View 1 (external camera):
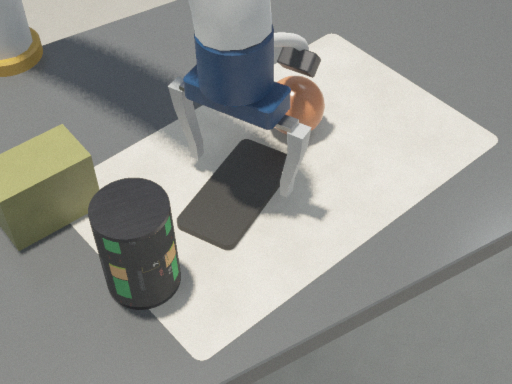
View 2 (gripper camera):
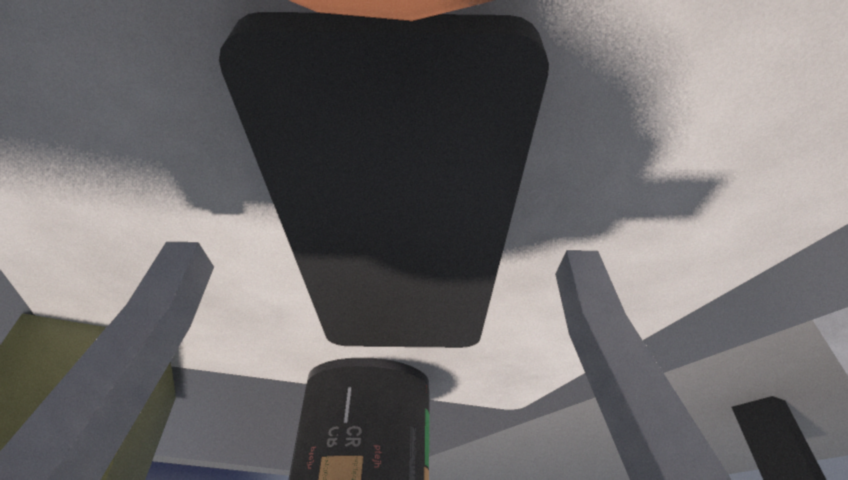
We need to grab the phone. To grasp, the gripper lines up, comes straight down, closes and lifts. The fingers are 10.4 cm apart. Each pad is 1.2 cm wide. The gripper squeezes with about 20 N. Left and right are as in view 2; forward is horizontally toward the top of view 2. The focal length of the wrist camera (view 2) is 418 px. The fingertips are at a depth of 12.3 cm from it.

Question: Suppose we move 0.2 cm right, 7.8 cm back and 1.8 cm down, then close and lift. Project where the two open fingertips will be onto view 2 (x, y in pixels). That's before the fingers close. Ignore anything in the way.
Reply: (290, 324) and (513, 328)

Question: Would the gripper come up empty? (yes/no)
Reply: no

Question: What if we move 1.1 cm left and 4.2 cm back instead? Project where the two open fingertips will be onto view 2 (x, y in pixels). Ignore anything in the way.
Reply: (222, 322) and (501, 327)

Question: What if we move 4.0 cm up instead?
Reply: (149, 392) and (593, 400)

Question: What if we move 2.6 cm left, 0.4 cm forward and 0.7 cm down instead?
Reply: (124, 227) and (472, 235)

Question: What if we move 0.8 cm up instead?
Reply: (197, 277) and (565, 285)

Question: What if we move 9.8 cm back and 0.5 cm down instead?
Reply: (292, 367) and (506, 371)
